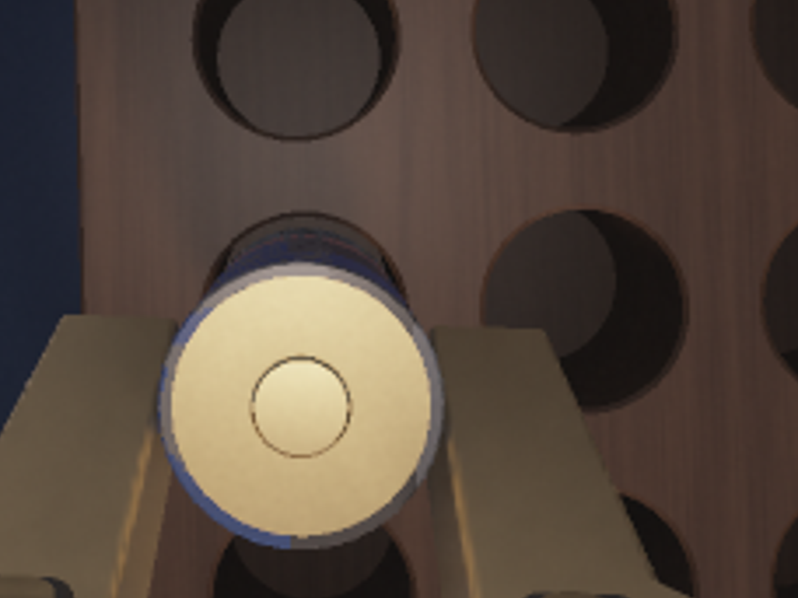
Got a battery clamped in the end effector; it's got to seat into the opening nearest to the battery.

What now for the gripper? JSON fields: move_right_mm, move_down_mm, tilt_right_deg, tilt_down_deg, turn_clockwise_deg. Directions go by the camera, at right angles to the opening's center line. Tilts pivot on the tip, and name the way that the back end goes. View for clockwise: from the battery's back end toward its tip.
{"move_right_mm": 0.0, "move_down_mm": -0.2, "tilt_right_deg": 0, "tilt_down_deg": 0, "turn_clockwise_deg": 0}

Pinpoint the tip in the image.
(304, 324)

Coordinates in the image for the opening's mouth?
(304, 316)

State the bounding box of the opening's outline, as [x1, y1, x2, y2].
[205, 217, 403, 416]

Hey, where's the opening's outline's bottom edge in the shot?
(304, 416)

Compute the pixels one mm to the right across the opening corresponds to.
8.9

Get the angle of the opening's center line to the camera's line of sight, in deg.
5

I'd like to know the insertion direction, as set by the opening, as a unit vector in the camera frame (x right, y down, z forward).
[0.00, 0.03, 1.00]

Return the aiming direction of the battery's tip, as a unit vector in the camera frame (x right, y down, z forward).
[0.00, 0.04, 1.00]

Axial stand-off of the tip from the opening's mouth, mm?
Unclear from nearly end-on: roughly 3 to 26 mm. A look from the side would settle it.

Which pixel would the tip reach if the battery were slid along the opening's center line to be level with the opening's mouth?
(304, 318)
